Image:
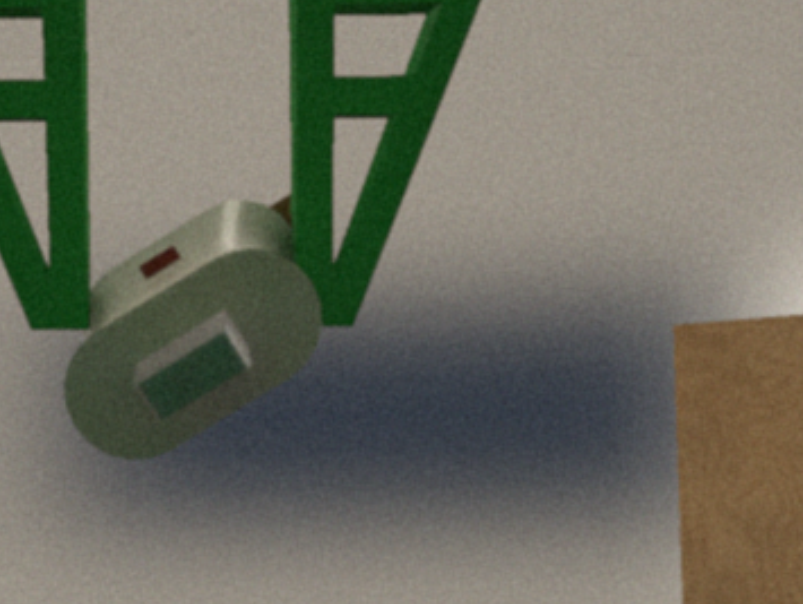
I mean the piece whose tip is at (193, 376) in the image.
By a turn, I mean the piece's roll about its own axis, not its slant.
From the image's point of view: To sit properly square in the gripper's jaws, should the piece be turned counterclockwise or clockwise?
clockwise
